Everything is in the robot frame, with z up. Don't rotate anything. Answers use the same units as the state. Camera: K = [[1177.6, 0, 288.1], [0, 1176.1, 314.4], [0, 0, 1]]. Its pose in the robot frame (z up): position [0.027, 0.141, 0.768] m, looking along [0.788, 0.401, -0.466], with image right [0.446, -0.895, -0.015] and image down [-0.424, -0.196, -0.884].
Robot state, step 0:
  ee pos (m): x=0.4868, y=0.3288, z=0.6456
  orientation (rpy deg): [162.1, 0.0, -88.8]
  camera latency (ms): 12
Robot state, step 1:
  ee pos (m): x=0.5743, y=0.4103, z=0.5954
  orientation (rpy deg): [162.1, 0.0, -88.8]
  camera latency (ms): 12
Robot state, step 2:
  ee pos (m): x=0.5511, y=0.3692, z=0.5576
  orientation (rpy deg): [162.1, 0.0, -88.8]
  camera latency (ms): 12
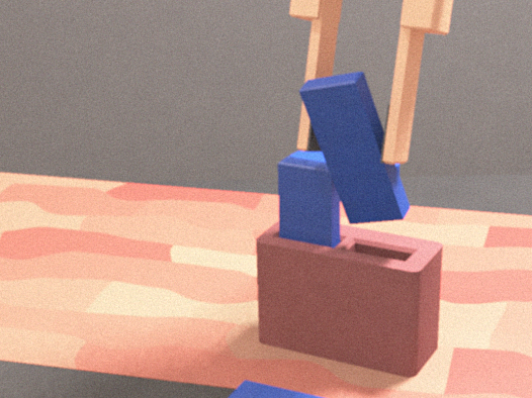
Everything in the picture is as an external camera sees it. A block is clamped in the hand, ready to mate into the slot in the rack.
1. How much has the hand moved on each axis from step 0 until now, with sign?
x=0.0643, y=0.0404, z=-0.0880
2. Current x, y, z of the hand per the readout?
x=0.5511, y=0.3692, z=0.5576
